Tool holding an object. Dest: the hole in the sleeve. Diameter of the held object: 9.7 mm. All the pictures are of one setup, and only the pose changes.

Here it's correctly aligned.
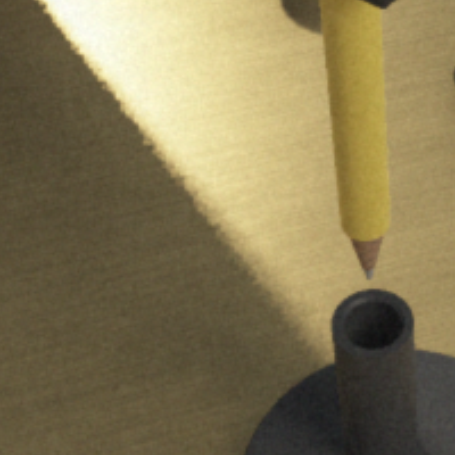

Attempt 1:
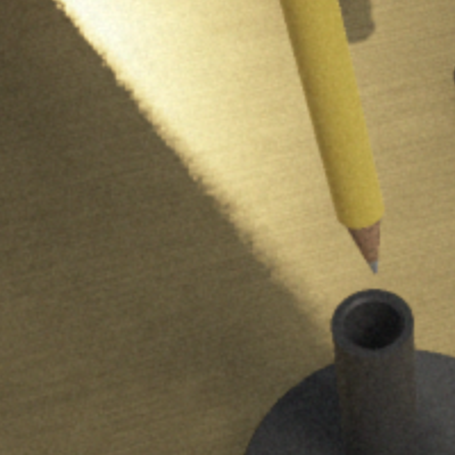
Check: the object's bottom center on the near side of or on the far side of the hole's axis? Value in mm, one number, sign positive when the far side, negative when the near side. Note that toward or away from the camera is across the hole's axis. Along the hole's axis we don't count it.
4.5
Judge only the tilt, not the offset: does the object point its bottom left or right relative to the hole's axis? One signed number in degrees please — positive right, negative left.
7
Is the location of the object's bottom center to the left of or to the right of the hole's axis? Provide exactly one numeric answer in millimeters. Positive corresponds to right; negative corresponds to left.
1.3
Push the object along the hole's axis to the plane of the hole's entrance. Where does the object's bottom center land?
[377, 304]

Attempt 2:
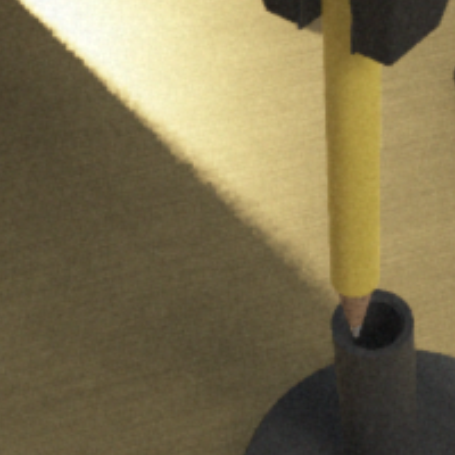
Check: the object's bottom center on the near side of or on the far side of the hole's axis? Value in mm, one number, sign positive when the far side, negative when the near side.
-4.0
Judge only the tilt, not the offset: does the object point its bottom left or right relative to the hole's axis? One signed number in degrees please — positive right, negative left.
-3
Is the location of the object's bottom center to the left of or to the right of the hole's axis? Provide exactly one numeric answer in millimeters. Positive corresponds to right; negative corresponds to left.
-3.7
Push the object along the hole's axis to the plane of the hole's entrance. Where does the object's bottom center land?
[355, 340]

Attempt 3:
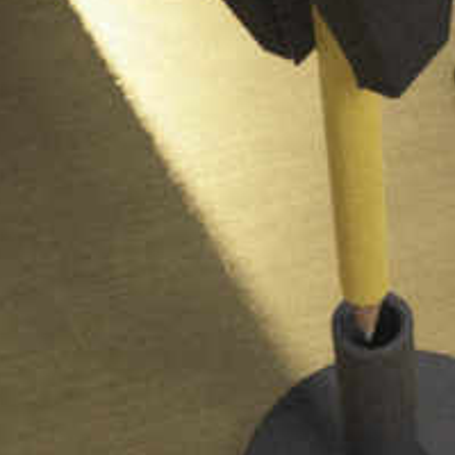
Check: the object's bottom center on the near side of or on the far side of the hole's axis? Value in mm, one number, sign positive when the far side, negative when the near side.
-5.2
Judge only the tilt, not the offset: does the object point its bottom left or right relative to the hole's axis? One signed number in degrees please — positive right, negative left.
0
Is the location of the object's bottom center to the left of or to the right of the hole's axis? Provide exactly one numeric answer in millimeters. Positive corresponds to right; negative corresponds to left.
-1.1
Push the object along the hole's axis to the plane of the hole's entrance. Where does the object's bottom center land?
[368, 343]
